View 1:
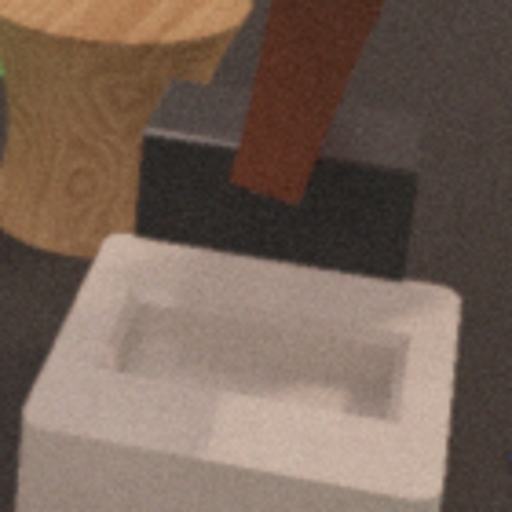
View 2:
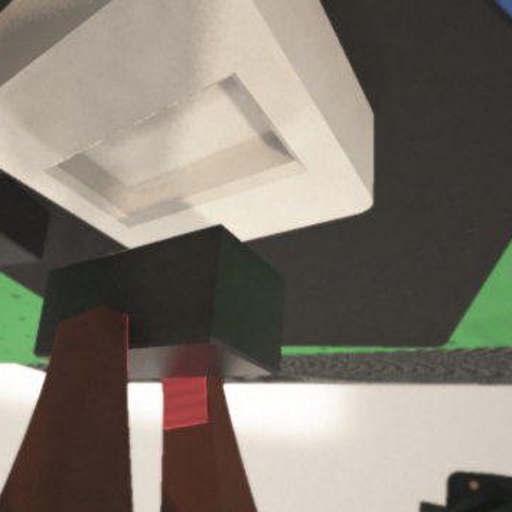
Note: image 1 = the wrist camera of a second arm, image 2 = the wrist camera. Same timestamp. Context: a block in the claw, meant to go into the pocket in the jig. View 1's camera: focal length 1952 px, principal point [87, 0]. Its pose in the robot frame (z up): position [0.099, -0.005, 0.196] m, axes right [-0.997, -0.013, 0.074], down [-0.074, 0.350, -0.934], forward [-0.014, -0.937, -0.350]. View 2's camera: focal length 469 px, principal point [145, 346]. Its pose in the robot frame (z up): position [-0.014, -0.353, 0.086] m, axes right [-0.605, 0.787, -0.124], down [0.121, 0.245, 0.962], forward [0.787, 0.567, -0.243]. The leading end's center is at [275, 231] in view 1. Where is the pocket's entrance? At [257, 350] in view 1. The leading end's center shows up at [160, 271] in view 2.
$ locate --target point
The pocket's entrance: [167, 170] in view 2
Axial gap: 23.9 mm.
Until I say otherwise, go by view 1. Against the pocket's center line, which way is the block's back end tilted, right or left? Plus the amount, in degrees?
0 degrees

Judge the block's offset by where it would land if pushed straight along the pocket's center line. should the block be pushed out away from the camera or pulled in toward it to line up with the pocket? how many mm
pushed out away from the camera, 1.1 mm

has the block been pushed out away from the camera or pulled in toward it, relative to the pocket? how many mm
pulled in toward the camera, 1.1 mm

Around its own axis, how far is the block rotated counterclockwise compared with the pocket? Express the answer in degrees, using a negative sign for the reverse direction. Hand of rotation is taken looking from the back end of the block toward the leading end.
0
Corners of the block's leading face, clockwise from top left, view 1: [162, 183], [407, 224], [398, 283], [137, 238]
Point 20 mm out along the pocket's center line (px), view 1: [269, 248]
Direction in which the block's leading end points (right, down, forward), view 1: [-0.07, 0.93, 0.35]
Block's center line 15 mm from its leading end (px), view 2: [151, 340]
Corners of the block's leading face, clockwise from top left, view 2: [53, 269], [220, 223], [280, 274], [121, 302]
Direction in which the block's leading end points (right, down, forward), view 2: [0.12, -0.96, 0.24]
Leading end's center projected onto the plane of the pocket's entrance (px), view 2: [172, 172]
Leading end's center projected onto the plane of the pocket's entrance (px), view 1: [260, 354]

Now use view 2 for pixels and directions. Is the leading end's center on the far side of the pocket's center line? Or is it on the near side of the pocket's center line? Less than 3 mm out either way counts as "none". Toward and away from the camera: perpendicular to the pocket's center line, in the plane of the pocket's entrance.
none
